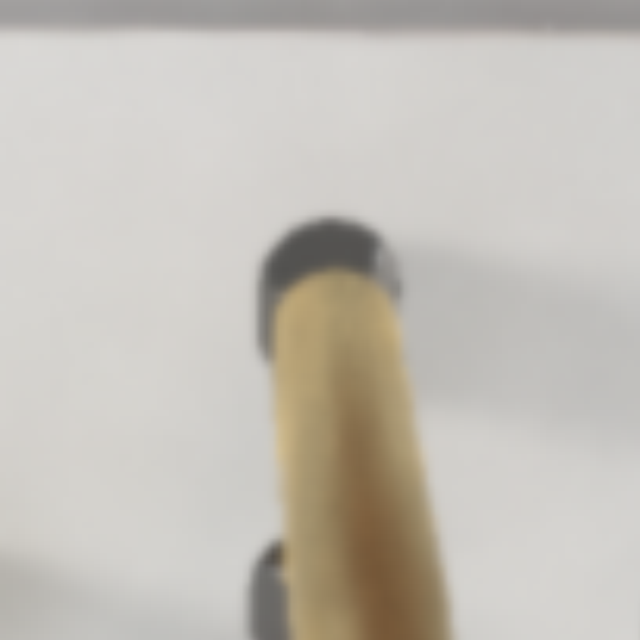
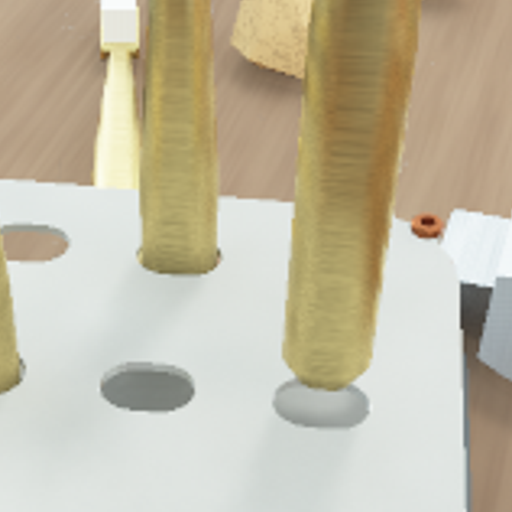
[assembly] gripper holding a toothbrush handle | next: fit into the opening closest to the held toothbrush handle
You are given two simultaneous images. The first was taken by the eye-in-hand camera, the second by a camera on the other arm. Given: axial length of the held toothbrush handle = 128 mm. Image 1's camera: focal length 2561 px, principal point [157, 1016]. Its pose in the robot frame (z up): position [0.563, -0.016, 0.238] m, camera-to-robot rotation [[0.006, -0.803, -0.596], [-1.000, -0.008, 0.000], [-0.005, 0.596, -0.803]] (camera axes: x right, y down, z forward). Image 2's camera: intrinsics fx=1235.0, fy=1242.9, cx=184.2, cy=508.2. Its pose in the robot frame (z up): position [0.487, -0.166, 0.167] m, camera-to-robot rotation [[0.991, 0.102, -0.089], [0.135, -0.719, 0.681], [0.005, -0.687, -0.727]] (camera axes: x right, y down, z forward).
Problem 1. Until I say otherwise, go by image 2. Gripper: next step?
It's lined up and straight, so guide it straight in.
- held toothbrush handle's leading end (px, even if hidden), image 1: [331, 333]
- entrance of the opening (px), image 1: [328, 309]
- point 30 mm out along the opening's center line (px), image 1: [349, 472]
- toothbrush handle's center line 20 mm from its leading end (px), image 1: [345, 441]
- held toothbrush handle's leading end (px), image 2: [324, 377]
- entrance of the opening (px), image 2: [321, 403]
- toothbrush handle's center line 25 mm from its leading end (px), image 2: [340, 229]
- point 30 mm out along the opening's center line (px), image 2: [341, 228]
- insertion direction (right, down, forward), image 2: [-0.01, 0.69, 0.73]
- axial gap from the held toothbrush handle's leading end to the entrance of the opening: 5 mm
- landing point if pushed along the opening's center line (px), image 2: [321, 403]
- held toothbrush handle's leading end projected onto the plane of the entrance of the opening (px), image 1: [328, 309]
